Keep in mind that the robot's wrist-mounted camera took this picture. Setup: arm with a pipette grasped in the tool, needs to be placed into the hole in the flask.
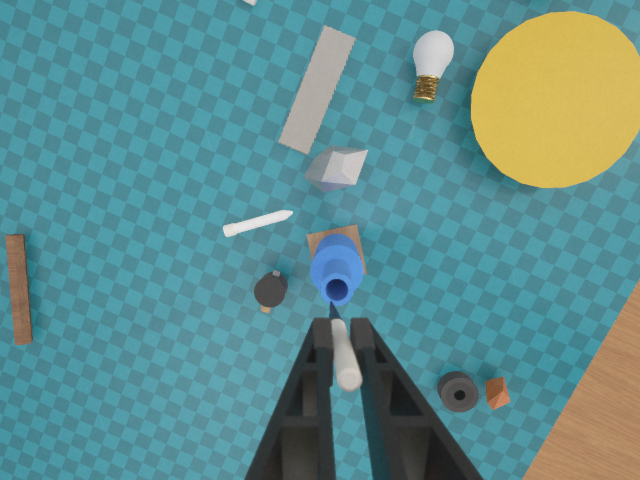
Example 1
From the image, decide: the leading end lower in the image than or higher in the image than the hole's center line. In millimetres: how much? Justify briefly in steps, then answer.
Leading end at (331,302), hole at (336,289)
Gap along the axis ≈ 12.0 mm
Pushed straight in, it lands at (331,296)
Its miss has a component of 6.4 px toward the bottom of the picture
Scale that way ≈ 1.77 px/mm
Offset = 6.4 / 1.77 = 3.6 mm
Final answer: 3.6 mm lower
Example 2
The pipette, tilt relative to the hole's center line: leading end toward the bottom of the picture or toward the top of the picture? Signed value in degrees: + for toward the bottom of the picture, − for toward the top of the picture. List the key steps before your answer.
Leading end at (331,302)
50 mm back along its center line: (337,328)
If it were straight, that would be at (329,337)
The difference has a component of 8.5 px toward the top of the picture
At about 2.42 px/mm, that's 8.5 / 2.42 = 3.5 mm
Its tail end leans asin(3.5 / 50) = 4° that way, so its leading end points toward the bottom of the picture
Final answer: 4
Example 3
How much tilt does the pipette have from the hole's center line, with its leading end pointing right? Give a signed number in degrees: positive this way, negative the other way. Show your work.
Leading end at (331,302)
50 mm back along its center line: (337,328)
If it were straight, that would be at (329,337)
The difference has a component of 7.9 px right
At about 2.52 px/mm, that's 7.9 / 2.52 = 3.1 mm
Its tail end leans asin(3.1 / 50) = 4° that way, so its leading end points left
Final answer: -4
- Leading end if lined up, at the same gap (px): (336,295)
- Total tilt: 5°
